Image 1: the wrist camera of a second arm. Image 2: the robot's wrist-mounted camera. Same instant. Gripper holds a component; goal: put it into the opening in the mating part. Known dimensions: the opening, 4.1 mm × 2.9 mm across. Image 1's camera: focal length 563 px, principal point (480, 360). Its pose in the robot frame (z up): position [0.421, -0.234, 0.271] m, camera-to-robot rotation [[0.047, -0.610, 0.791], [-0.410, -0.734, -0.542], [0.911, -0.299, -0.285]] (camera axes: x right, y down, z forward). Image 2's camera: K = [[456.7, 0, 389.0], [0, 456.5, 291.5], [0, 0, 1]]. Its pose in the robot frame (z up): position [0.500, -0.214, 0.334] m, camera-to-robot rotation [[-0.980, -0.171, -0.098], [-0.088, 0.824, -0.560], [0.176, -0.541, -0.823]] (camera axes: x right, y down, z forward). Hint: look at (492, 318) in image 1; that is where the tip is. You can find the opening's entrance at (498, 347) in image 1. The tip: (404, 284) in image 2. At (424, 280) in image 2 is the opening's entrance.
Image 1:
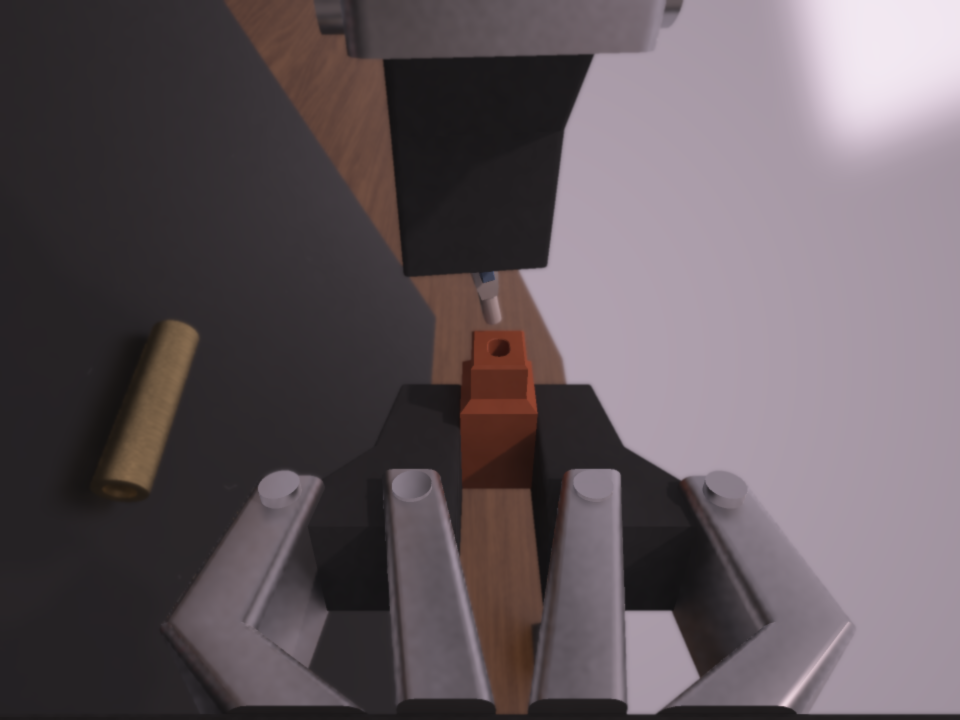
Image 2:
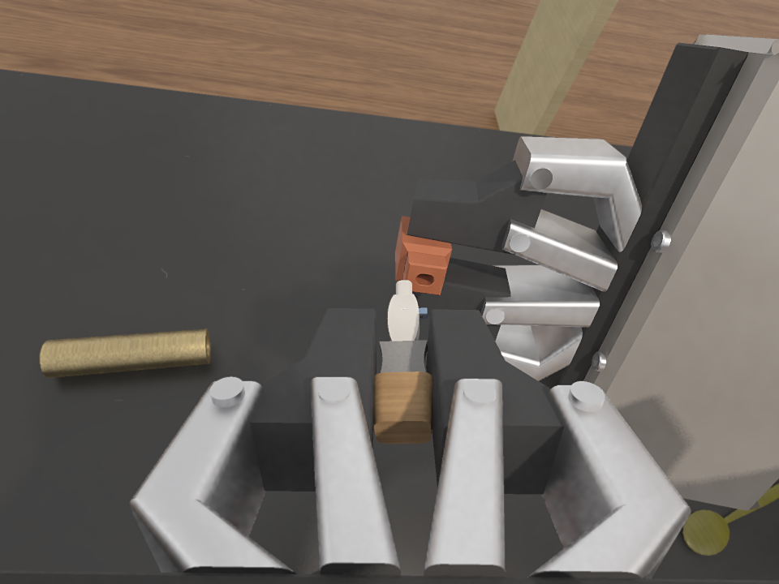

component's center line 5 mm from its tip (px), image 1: (485, 288)
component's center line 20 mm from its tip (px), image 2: (403, 353)
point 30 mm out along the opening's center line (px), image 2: (435, 369)
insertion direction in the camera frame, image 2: [0.01, -0.53, 0.85]
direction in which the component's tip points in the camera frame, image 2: [0.03, -0.68, 0.73]
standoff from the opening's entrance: 1.7 mm
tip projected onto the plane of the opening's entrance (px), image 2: (403, 280)
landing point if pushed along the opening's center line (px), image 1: (492, 327)
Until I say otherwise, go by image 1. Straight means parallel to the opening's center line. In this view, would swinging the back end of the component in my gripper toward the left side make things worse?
Yes
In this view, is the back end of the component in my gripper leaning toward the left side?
Yes
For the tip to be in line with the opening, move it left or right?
right
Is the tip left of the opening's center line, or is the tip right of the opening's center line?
left
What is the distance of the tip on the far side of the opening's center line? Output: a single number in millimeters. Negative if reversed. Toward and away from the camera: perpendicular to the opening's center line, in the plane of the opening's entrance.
4.6
